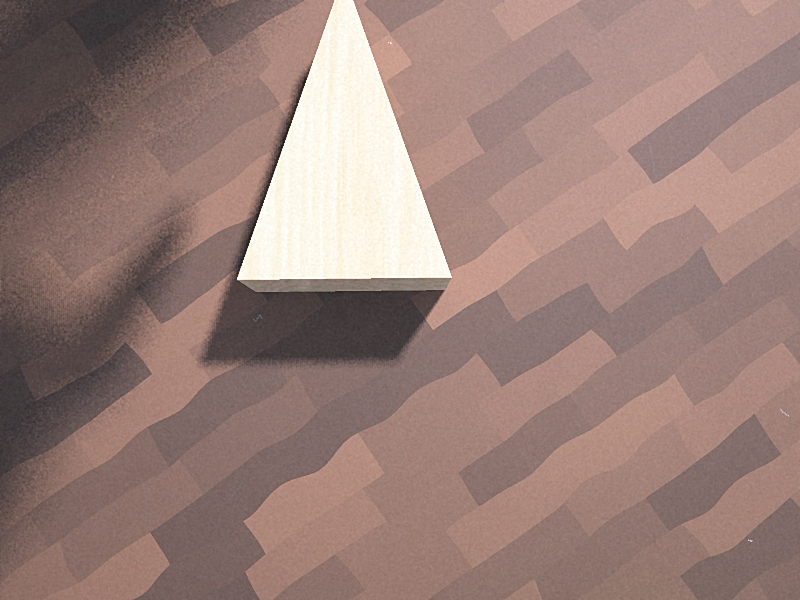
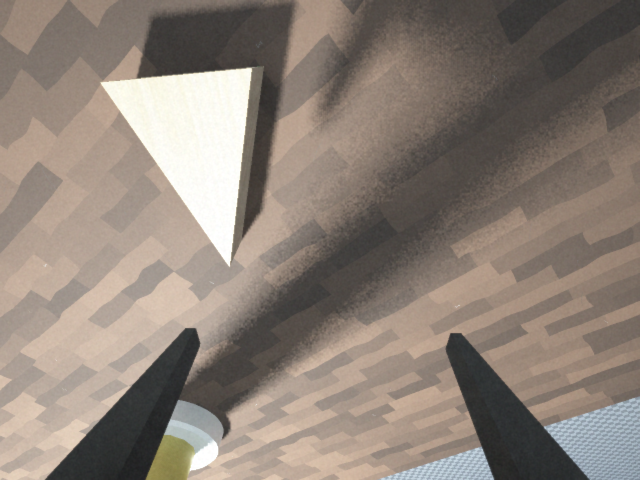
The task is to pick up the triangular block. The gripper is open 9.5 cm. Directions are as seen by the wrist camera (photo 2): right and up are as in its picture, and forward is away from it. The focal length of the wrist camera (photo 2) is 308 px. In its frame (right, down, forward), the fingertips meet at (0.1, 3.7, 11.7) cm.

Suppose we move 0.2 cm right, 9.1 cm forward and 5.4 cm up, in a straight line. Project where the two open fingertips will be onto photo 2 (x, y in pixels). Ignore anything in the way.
(254, 213) and (394, 215)

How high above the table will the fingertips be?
-2.8 cm

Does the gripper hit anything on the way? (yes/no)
yes

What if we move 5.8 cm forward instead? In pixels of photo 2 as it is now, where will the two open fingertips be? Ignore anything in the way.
(238, 304) and (405, 307)

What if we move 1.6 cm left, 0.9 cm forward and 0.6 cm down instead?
(169, 343) and (400, 348)

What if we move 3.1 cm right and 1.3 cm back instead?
(274, 347) and (557, 352)
